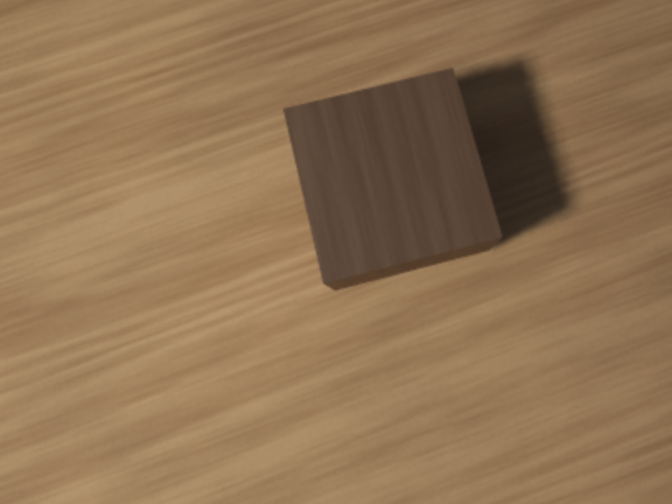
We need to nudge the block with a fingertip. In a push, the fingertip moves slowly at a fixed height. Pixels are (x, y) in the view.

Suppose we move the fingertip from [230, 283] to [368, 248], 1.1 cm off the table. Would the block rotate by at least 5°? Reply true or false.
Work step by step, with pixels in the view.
In the view, it goes mostly right.
The center of mass is at [391, 183].
The push's line passes below the center of mass.
Pushing right, below the center of mass, turns it counterclockwise.
Answer: true
